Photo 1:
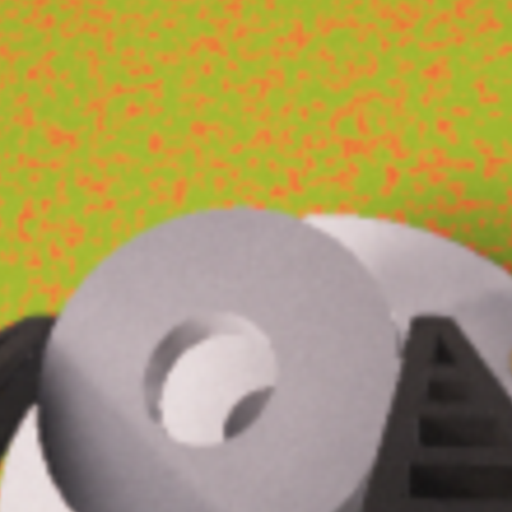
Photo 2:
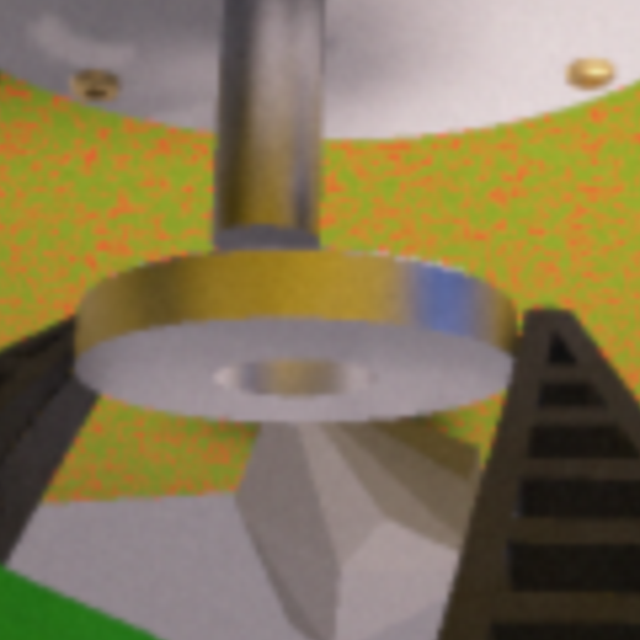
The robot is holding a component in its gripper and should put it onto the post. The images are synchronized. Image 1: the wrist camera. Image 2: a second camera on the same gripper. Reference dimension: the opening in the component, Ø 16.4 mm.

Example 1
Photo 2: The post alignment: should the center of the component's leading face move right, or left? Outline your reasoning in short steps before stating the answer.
Leading end at (297, 318), post at (265, 242)
Gap along the axis ≈ 7.9 mm
Pushed straight on, it lands at (297, 244)
Its miss has a component of 31.9 px right
Scale that way ≈ 9.62 px/mm
Offset = 31.9 / 9.62 = 3.3 mm
Final answer: left
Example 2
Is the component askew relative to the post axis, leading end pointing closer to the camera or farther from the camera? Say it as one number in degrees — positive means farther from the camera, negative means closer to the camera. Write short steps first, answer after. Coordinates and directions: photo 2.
If it were straight, the component would be seen about 75° from end-on
It's seen about 74° from end-on
Its back end leans 75 - 74 = 1° closer to the camera, so its leading end points farther from the camera
Final answer: 1
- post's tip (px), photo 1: (266, 429)
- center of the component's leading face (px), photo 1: (224, 397)
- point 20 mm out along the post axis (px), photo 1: (217, 365)
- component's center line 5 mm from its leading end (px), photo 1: (211, 381)
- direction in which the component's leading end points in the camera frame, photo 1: [0.08, 0.45, 0.89]
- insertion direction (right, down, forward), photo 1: [0.08, 0.47, 0.88]
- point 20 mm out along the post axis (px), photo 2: (264, 436)
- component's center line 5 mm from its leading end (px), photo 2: (296, 366)
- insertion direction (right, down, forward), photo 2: [-0.07, -0.96, 0.28]
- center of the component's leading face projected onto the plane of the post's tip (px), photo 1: (243, 420)
